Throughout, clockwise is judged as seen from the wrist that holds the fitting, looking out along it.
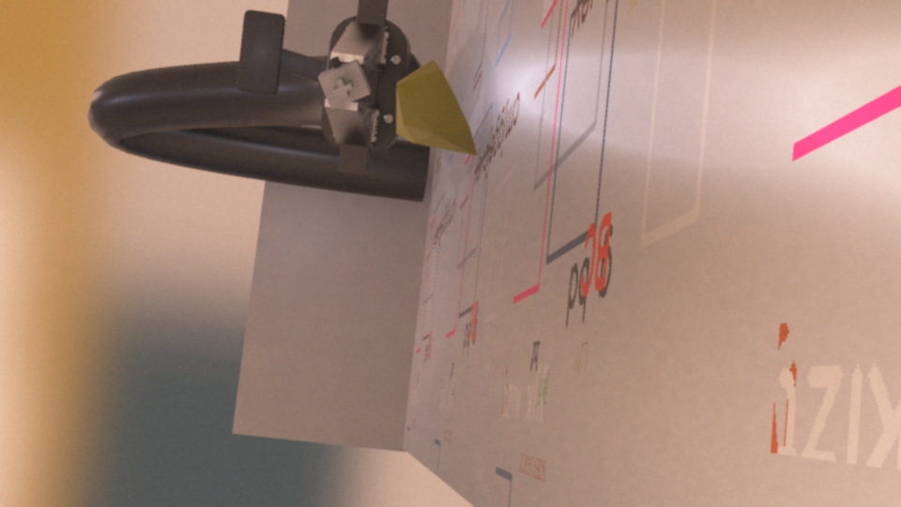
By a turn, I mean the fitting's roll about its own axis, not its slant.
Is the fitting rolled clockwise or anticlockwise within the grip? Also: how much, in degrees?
30° clockwise
